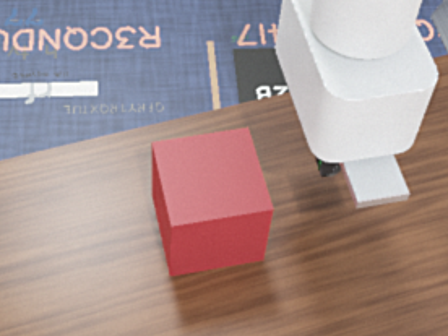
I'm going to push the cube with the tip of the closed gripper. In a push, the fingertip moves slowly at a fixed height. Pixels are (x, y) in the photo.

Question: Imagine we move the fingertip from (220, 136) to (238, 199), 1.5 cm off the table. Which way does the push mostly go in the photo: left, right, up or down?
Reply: down

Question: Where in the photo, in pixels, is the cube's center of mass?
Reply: (208, 202)

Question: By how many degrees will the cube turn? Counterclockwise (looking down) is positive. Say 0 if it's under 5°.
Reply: -46
